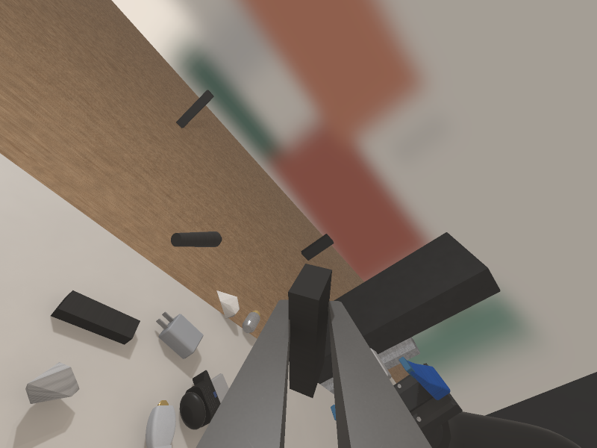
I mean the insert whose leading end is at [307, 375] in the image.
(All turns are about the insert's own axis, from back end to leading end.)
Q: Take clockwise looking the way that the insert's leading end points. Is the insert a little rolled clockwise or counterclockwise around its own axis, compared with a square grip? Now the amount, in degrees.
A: clockwise, 20 degrees
